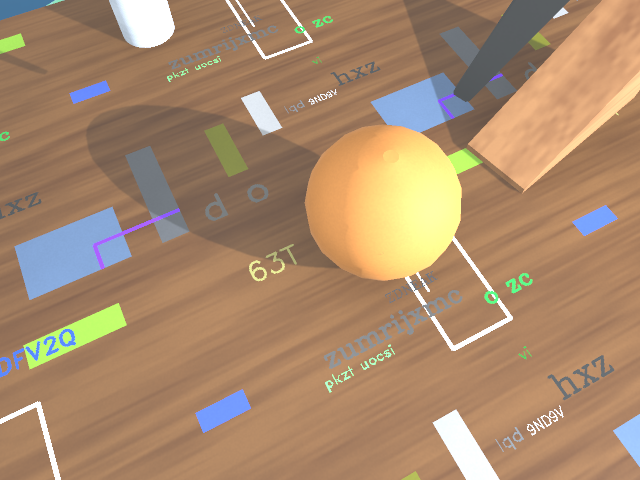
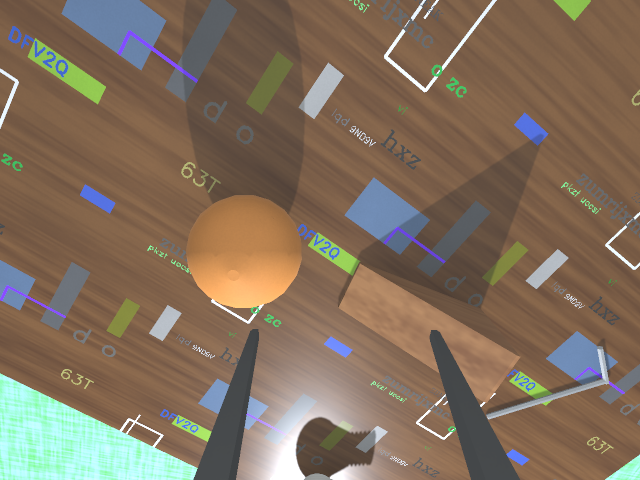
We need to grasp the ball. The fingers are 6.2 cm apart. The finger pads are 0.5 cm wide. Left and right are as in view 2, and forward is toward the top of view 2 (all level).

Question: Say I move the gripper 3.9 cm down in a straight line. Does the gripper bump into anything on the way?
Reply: Yes
